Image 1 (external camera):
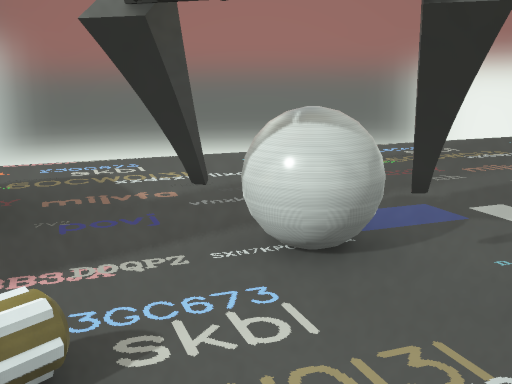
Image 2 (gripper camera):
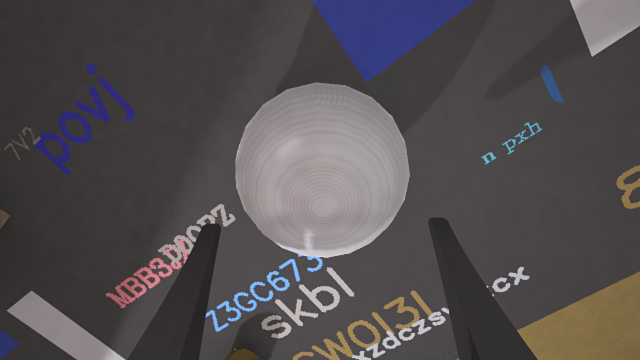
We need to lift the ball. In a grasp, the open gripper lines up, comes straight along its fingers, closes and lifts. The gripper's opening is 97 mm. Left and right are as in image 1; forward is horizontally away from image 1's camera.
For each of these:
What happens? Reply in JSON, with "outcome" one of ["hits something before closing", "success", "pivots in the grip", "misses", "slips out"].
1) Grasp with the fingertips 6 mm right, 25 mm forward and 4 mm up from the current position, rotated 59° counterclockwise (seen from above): {"outcome": "success"}
